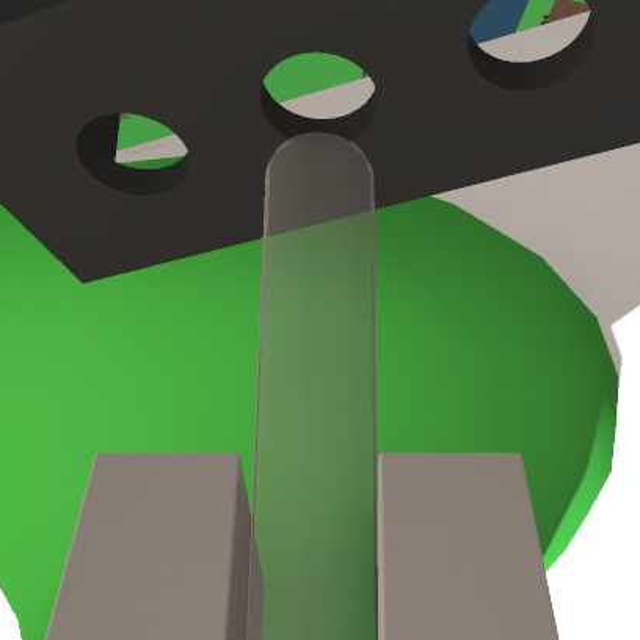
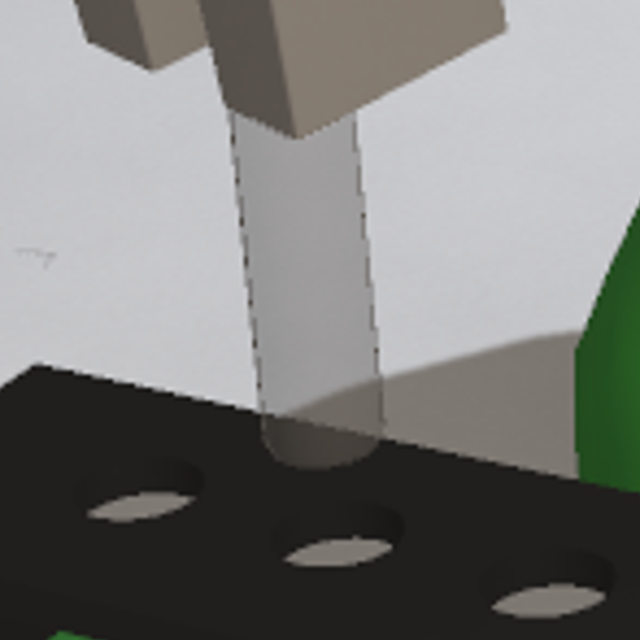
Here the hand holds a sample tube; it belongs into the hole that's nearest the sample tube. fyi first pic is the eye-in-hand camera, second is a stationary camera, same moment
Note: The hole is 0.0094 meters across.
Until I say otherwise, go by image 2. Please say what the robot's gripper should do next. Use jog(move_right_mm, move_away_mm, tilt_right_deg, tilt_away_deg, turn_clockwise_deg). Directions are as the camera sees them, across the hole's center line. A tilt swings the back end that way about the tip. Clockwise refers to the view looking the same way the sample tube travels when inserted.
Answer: jog(0.3, -0.1, 0, 0, 0)
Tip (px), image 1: x=320, y=169
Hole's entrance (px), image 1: x=319, y=102
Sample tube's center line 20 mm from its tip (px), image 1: x=316, y=394
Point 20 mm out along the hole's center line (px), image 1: x=315, y=312
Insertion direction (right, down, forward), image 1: [-0.01, -0.93, 0.36]
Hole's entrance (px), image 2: x=337, y=533
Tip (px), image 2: x=325, y=442
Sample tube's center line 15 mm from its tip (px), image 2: x=305, y=243
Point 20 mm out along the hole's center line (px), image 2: x=312, y=269
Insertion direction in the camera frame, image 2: [0.04, 0.95, 0.32]
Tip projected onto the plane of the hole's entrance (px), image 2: x=333, y=533
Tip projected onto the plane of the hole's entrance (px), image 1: x=321, y=100
